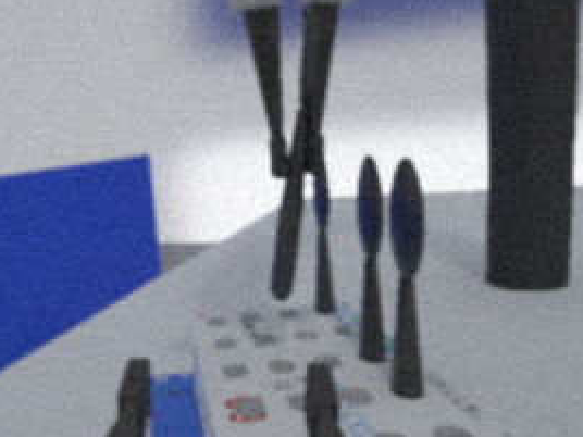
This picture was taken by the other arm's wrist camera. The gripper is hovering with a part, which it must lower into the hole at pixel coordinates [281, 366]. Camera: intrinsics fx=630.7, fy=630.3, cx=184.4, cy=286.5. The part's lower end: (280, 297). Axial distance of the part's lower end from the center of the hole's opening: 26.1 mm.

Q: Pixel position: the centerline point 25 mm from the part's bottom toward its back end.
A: (287, 239)
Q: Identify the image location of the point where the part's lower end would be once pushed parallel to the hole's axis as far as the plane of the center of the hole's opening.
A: (284, 356)
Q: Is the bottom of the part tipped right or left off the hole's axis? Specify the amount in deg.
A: left, 9°
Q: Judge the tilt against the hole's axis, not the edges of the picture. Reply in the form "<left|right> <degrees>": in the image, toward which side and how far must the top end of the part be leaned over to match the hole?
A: left 9
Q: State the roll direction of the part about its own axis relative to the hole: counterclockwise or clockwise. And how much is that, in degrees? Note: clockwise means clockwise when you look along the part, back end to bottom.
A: Can't tell exactly from this view: somewhere between 35° clockwise and 5° clockwise. I'd look again from closer, or from another side.
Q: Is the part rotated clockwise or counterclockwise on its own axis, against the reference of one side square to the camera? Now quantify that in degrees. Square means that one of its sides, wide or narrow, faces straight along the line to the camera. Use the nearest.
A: Unclear from this view: probably between 21° clockwise and 9° counterclockwise. A closer look or another angle would help.
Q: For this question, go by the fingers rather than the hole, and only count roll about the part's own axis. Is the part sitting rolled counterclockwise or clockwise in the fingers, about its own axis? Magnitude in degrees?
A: Unclear from this view: probably between 37° clockwise and 7° clockwise. I'd look again from closer, or from another side.
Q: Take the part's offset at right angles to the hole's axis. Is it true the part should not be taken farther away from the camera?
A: Yes
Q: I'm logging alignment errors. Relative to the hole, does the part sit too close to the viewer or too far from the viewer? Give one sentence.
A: It sits too far from the viewer.
